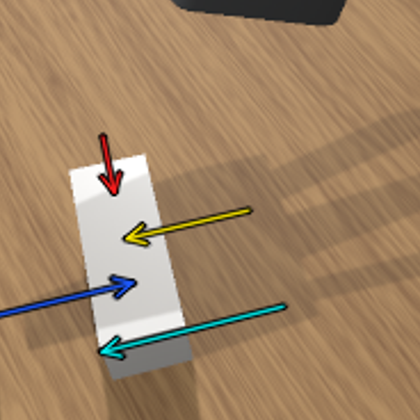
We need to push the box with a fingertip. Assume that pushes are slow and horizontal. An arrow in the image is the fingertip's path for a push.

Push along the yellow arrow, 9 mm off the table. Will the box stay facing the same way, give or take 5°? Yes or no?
No

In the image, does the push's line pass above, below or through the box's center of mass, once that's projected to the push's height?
Above it

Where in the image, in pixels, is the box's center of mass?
(129, 262)

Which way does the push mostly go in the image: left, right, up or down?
left
